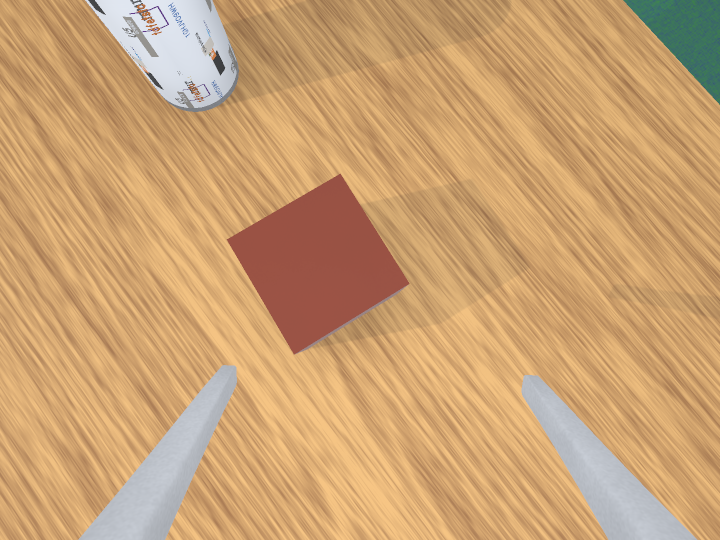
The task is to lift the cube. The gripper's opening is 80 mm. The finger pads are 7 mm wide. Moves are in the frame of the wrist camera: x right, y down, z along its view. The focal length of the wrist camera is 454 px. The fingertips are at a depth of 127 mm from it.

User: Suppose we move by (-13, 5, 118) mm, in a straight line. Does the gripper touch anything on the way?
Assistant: No.

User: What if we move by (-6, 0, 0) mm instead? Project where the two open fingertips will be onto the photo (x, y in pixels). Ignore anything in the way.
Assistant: (213, 374) and (499, 383)

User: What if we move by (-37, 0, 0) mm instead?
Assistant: (104, 374) and (391, 383)

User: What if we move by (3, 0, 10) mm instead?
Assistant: (255, 366) and (519, 375)

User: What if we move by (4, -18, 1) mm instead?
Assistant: (252, 308) and (535, 318)

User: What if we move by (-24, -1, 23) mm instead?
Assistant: (182, 356) and (424, 364)

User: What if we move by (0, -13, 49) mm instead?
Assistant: (271, 311) and (477, 318)
